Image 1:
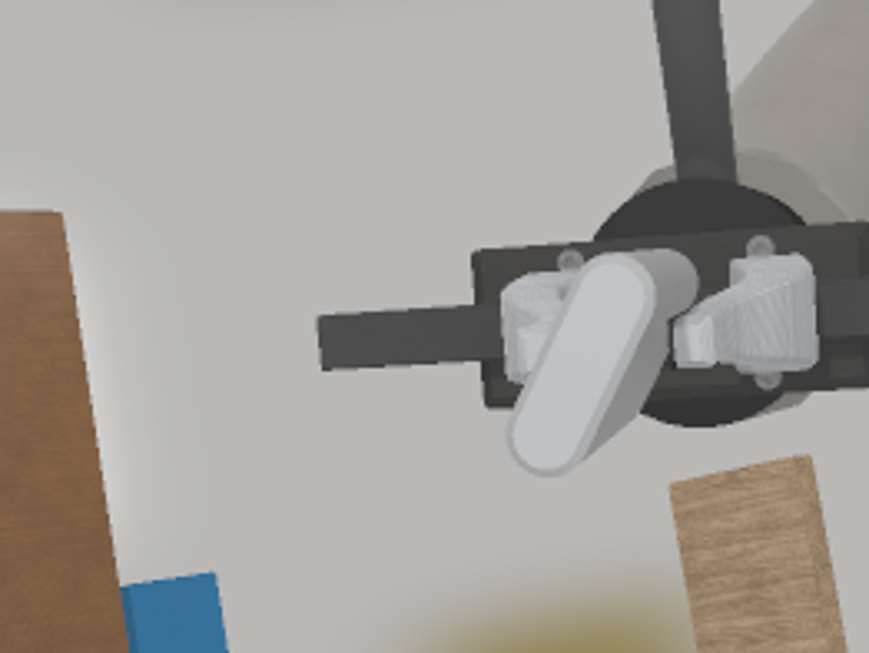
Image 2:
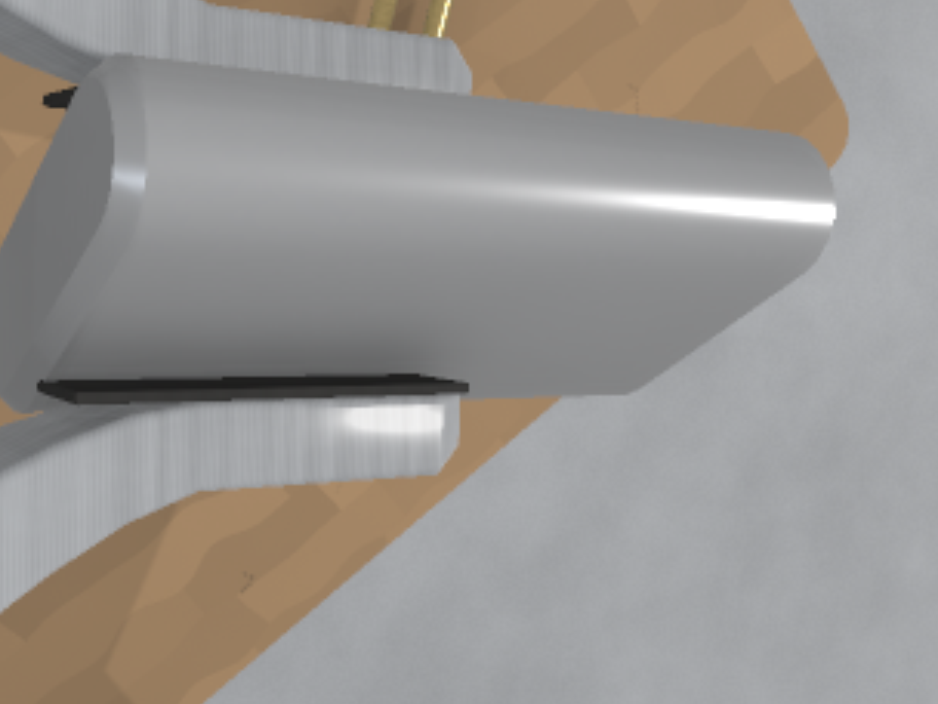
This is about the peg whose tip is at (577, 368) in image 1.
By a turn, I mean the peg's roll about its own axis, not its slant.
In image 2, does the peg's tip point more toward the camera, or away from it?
Away
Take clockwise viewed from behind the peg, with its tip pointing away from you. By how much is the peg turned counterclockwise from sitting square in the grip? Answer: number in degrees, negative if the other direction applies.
30
